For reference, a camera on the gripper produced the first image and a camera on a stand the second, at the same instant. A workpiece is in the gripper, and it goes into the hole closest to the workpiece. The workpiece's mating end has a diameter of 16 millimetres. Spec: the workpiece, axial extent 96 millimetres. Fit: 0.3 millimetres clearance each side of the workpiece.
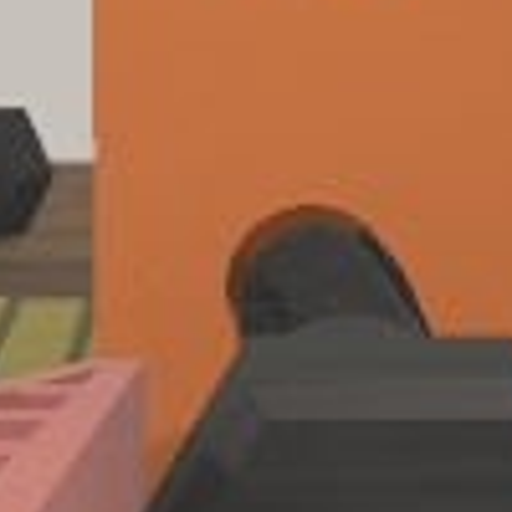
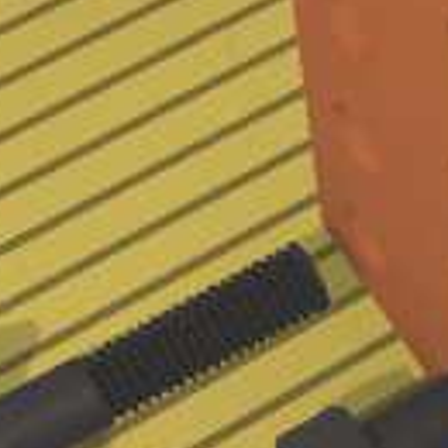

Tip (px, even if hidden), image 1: [324, 306]
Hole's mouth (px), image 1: [310, 290]
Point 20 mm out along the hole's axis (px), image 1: [316, 326]
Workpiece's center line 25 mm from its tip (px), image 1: [335, 359]
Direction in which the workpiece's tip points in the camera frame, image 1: [0.00, -0.26, 0.97]
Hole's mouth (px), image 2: [366, 242]
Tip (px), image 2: [311, 274]
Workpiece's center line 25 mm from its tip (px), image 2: [201, 333]
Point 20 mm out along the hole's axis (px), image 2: [280, 288]
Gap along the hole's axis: 13.3 mm
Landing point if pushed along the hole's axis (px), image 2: [368, 244]
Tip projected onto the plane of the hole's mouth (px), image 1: [319, 284]
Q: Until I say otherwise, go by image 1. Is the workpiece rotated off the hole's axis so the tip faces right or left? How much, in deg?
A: 0 deg
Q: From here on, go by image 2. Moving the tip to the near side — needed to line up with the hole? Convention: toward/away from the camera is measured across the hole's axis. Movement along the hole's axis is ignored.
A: No
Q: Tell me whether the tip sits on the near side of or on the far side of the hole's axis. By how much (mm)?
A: 0.9 mm to the near side
